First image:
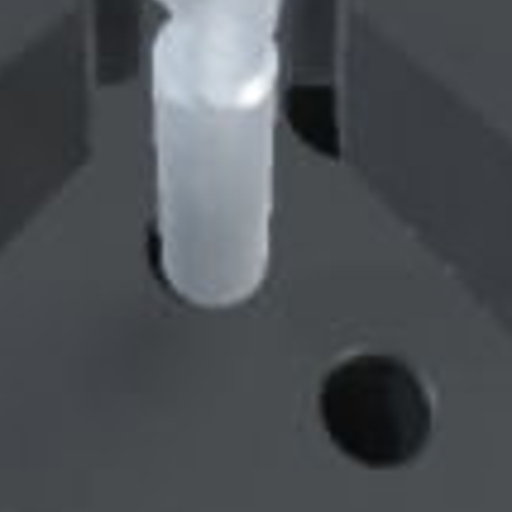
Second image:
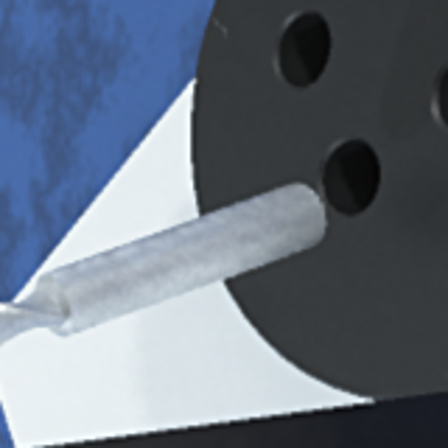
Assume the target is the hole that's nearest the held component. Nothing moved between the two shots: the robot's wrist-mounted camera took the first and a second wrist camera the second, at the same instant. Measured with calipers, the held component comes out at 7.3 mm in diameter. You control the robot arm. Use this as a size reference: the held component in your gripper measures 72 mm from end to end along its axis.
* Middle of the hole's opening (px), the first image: (203,248)
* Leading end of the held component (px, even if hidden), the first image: (214,261)
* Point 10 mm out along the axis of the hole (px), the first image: (240,195)
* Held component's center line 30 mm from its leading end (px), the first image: (214,72)
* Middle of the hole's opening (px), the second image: (347,177)
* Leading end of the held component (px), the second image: (307,213)
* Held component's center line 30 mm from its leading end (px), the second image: (69,299)
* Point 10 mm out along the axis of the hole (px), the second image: (278,182)
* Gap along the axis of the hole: 9.4 mm
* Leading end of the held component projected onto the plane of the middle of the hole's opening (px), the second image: (373,208)
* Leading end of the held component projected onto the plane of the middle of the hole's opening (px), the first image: (181,309)
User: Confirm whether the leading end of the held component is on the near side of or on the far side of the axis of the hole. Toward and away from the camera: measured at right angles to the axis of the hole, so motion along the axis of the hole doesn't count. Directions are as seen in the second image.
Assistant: Near side
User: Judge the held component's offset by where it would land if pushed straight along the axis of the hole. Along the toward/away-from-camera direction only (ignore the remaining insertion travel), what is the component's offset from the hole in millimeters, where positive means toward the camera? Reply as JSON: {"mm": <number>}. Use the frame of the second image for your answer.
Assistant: {"mm": 3.9}
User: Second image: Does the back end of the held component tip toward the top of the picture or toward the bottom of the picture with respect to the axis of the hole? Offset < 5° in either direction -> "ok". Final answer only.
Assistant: Down
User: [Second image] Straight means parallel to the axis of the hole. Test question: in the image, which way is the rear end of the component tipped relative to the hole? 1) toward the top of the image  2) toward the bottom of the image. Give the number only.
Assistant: 2
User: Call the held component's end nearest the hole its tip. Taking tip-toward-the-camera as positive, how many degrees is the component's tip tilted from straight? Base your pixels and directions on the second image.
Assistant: 6 degrees
